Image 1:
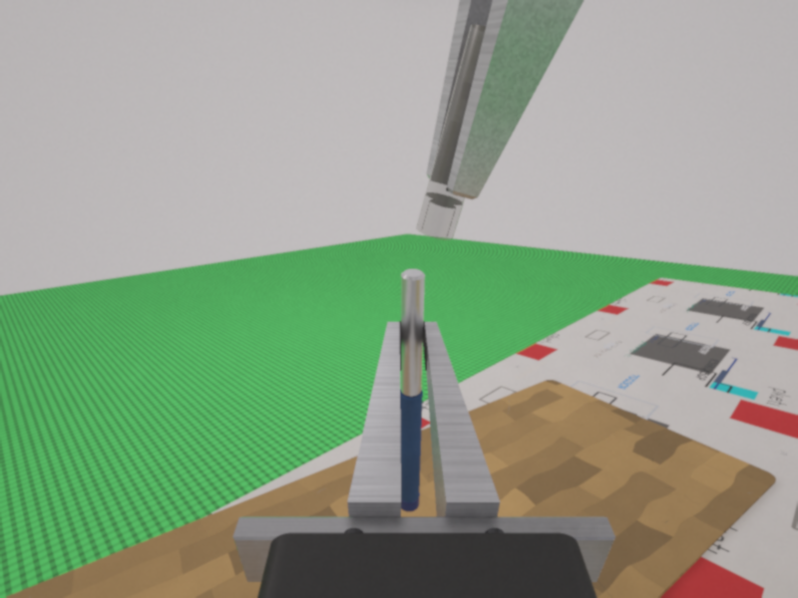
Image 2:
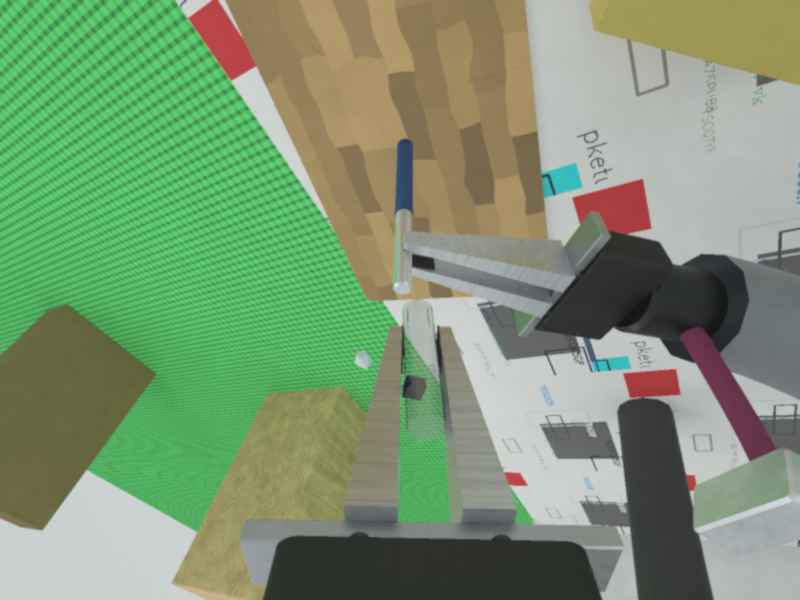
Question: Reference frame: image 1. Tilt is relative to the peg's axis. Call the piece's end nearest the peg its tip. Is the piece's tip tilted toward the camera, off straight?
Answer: Yes.
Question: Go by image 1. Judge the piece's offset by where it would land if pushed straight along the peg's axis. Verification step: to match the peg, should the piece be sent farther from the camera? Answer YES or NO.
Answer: YES
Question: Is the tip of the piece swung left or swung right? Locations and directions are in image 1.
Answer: It's swung left.
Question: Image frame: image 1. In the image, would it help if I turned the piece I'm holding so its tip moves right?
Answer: Yes
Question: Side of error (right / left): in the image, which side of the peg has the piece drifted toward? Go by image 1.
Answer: Right
